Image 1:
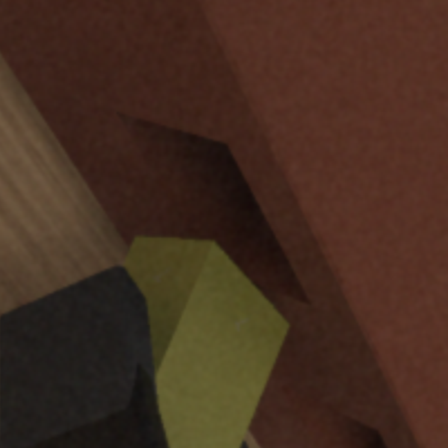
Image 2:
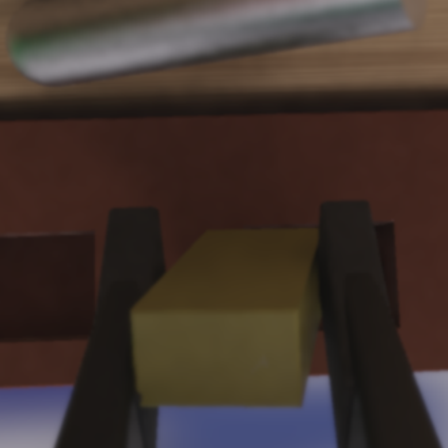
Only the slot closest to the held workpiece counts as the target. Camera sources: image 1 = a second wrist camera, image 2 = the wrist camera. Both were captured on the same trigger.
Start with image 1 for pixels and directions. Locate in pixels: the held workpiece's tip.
(215, 278)
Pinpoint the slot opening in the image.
(216, 210)
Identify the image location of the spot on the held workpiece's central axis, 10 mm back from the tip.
(177, 368)
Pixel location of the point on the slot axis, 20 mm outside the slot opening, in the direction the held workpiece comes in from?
(74, 368)
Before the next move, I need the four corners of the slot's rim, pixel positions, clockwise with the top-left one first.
(116, 111), (226, 143), (312, 306), (207, 264)
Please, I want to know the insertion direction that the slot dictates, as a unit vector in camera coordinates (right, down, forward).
[0.66, -0.74, 0.16]
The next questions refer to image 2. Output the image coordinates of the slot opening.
(321, 276)
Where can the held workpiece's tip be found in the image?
(266, 262)
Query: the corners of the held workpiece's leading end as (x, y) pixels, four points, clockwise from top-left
(207, 229), (322, 227), (325, 295), (210, 296)
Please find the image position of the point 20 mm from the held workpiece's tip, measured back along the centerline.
(243, 305)
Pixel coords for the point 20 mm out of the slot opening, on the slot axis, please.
(339, 276)
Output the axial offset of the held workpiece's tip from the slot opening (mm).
2.6 mm
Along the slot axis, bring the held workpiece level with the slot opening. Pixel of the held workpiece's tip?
(265, 262)
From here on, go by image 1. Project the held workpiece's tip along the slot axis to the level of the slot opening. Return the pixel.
(232, 260)
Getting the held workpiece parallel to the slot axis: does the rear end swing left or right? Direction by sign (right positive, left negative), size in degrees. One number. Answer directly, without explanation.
-17
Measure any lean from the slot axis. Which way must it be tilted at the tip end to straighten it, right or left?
right
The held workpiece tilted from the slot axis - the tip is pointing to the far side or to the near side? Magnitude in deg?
Far side, 4°
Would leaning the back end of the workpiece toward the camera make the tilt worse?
Yes
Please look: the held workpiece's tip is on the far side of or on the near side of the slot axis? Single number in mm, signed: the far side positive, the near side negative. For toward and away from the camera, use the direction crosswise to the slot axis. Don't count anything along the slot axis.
6.8
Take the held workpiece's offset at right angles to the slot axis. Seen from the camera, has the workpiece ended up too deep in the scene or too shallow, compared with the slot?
Too deep
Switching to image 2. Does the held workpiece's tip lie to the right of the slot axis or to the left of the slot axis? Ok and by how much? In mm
Left, 7.8 mm
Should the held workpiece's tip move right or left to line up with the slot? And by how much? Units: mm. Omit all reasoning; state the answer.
Right, 7.8 mm
